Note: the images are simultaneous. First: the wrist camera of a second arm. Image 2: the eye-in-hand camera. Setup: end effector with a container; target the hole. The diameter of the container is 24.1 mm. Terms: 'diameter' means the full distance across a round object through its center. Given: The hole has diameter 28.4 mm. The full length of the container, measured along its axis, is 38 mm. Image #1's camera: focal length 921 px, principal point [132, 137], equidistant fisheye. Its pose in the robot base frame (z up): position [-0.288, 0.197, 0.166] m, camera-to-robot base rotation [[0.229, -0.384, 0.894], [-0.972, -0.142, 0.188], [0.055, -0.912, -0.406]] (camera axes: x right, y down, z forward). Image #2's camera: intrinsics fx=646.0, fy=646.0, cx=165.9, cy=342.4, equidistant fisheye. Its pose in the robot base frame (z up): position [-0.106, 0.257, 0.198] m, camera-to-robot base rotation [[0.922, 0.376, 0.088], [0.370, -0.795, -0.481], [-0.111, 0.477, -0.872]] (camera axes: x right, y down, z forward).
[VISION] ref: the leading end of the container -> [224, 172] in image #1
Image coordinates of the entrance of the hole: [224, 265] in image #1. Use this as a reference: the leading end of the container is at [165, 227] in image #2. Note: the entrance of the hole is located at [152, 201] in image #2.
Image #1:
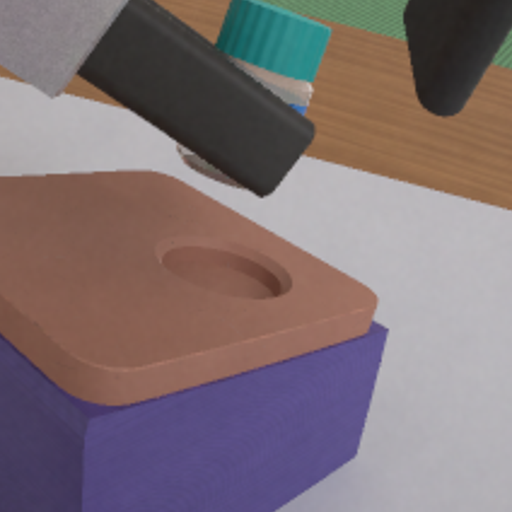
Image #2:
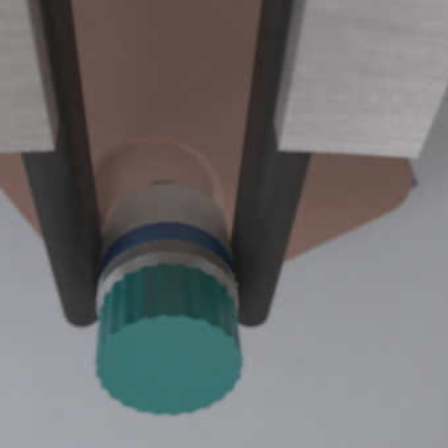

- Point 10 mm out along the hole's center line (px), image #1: [235, 225]
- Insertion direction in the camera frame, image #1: [-0.22, 0.94, 0.27]
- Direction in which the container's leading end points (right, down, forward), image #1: [-0.32, 0.92, 0.23]
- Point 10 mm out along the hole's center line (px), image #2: [151, 222]
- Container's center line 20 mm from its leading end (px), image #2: [167, 293]
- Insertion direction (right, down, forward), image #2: [0.00, -0.63, 0.77]
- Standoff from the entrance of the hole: 21.0 mm
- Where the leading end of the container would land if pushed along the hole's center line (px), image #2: [165, 182]
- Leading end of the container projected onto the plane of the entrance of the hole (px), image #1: [201, 257]
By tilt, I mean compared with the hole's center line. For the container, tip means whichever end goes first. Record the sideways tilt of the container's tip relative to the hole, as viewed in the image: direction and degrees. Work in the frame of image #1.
Left, 5.2°
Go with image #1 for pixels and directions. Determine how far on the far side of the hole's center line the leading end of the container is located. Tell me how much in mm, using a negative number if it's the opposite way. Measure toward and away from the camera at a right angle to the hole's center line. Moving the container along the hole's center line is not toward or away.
1.2
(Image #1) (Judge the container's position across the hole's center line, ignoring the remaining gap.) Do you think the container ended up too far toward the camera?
No
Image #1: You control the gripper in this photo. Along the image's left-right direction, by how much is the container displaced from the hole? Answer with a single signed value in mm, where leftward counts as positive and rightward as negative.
+5.6 mm
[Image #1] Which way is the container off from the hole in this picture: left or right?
left
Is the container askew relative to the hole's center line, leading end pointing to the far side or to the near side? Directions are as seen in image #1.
Near side
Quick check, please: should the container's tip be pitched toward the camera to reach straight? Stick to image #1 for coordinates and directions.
No
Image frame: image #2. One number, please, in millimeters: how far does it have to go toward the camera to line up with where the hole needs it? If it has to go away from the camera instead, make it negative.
-4.9 mm
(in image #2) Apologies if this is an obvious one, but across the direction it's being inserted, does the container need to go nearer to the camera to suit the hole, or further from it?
further
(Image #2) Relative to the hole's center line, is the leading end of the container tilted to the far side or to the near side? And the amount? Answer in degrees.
5.9 degrees to the near side
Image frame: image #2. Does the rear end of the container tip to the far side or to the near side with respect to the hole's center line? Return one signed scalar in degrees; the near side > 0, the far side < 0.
-5.9
